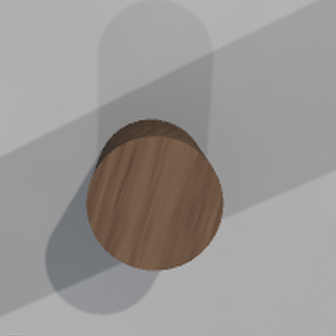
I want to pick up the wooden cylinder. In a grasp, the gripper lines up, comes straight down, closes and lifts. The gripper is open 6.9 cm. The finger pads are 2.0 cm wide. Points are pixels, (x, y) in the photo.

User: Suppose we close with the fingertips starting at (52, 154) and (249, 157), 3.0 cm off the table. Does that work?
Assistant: Yes.
